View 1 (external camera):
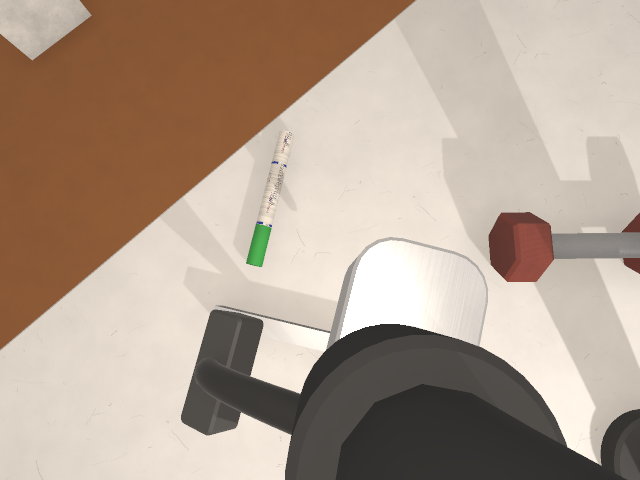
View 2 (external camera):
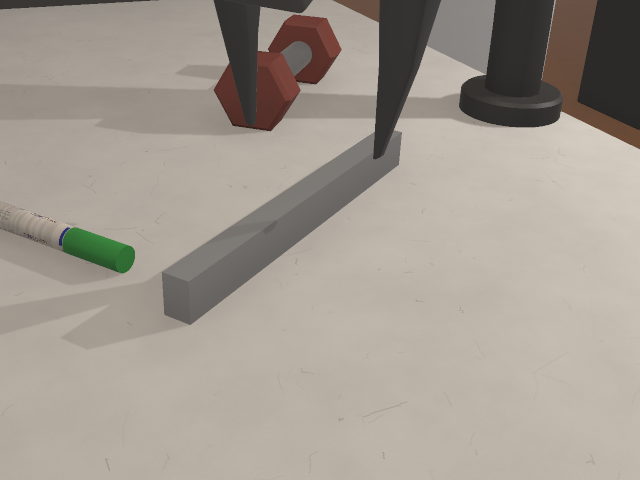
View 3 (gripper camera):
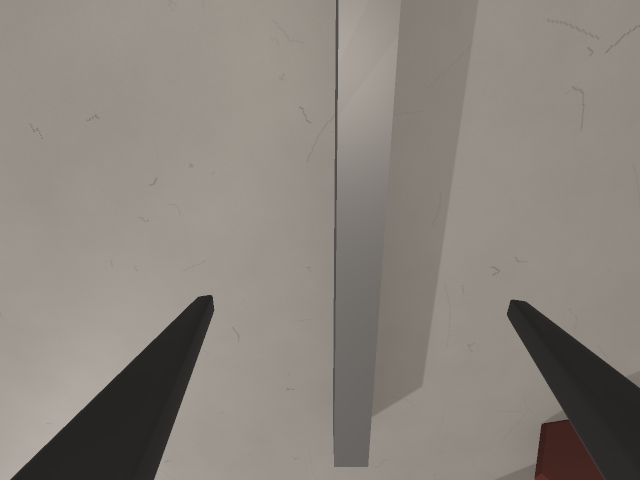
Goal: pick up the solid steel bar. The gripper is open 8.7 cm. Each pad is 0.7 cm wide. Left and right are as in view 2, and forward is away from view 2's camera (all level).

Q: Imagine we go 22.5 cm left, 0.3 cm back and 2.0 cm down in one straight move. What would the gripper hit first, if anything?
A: Nothing
